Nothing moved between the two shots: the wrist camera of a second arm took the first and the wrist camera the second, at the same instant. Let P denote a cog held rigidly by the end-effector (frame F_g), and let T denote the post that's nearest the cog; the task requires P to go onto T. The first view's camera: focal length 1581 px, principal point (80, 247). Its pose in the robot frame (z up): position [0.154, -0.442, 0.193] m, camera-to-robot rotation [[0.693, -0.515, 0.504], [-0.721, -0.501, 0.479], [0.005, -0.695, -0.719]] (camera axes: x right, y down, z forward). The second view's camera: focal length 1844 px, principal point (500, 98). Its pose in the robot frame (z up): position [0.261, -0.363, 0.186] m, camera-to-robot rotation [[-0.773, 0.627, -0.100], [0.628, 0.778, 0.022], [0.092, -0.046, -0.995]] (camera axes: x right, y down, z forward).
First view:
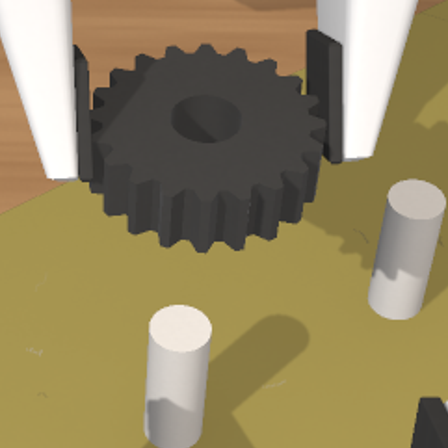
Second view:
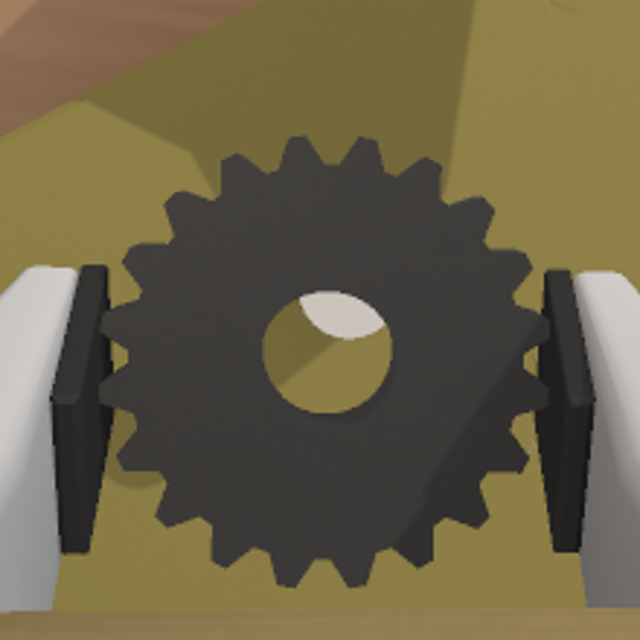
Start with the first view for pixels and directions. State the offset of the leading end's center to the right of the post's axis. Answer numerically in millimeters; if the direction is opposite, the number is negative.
1
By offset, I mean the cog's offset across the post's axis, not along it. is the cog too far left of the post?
no
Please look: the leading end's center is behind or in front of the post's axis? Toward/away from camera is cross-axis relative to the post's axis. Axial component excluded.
behind
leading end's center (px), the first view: (201, 169)
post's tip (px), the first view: (180, 328)
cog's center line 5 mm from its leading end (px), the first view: (204, 139)
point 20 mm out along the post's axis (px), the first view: (188, 223)
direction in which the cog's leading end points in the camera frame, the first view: [-0.01, 0.70, 0.72]
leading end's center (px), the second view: (327, 349)
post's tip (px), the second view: (349, 287)
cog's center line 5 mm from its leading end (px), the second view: (327, 355)
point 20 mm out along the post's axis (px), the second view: (352, 302)
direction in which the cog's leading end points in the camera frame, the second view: [-0.09, 0.05, 0.99]
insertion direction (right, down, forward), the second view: [-0.09, 0.05, 0.99]
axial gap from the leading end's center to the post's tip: 26 mm
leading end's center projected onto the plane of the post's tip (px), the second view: (328, 320)
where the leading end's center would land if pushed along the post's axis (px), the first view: (190, 312)
